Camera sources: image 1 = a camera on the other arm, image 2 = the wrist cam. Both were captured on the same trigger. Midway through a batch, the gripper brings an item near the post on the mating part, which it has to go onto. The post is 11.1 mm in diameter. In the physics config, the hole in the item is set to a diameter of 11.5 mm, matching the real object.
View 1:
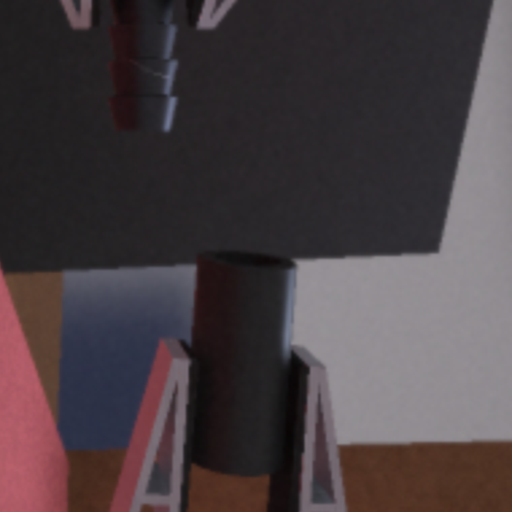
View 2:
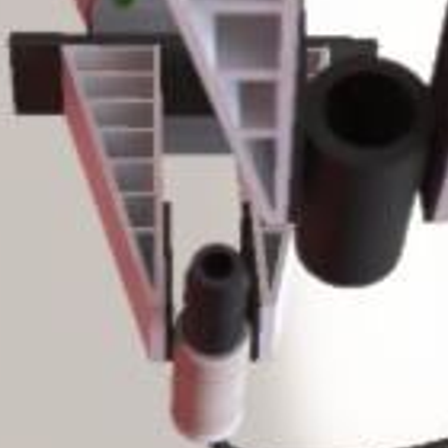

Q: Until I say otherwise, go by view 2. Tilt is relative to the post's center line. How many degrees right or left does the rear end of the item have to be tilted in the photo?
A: 3° right.

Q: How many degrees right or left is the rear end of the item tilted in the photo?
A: 3° left.

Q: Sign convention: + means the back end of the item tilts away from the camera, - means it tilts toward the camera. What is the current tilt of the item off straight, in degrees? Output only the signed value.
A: -5

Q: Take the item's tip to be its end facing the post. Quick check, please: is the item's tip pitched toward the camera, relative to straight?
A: No

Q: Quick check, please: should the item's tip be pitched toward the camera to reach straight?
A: Yes

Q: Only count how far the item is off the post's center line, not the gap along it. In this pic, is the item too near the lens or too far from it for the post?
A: Too near

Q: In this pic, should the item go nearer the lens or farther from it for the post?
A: Farther

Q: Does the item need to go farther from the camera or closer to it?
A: Farther from the camera, by 5.1 mm.

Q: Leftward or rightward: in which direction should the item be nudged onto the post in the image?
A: Leftward

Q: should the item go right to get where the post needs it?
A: no

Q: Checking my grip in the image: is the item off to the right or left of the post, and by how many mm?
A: Right, 19.6 mm
